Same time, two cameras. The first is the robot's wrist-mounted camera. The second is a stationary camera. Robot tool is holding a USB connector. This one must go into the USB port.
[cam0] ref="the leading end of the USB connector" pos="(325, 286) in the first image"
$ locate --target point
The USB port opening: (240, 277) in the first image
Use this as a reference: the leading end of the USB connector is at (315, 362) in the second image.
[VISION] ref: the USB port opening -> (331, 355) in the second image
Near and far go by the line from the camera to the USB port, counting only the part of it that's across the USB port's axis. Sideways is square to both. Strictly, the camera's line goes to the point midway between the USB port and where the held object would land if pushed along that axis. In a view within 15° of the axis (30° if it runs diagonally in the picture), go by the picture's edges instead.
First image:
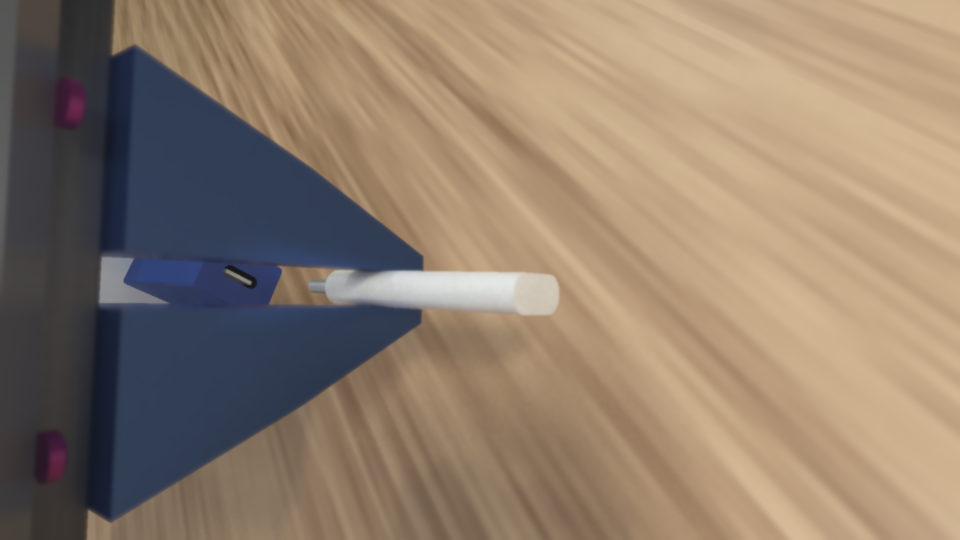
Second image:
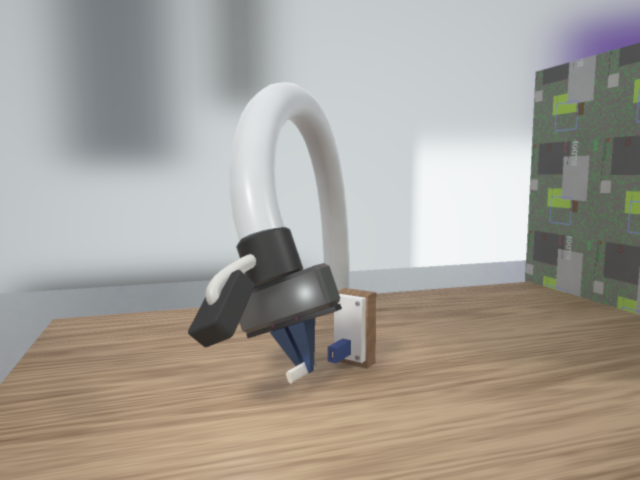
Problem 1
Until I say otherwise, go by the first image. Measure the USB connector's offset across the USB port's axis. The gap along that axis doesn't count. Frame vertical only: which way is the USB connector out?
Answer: Toward the bottom
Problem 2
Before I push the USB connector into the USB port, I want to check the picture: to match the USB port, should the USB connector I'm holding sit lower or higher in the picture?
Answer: higher
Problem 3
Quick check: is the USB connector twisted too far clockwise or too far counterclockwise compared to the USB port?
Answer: counterclockwise
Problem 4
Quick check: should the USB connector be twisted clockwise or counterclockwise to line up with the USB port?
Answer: clockwise
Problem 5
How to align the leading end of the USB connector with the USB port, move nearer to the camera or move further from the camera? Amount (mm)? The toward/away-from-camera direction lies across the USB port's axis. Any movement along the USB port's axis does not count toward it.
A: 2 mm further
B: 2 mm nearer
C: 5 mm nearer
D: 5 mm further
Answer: A
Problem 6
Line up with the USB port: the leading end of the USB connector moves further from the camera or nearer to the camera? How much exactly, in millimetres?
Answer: further, 2 mm
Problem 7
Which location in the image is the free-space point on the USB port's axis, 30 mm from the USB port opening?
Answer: (328, 279)
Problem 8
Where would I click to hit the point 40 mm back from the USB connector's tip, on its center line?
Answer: (497, 292)
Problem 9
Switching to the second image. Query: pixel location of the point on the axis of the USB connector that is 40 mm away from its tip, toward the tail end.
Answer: (293, 375)
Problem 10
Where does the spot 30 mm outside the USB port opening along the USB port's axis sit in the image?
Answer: (317, 363)
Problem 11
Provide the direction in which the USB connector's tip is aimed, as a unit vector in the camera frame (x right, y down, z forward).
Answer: [0.55, -0.11, 0.83]
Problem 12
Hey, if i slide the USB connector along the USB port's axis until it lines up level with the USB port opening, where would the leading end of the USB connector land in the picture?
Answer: (330, 353)
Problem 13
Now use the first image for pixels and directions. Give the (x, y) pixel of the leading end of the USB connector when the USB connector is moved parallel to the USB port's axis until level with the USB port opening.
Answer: (234, 282)
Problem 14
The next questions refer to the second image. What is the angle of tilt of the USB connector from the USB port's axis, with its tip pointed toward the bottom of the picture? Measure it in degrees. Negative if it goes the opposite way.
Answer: 0
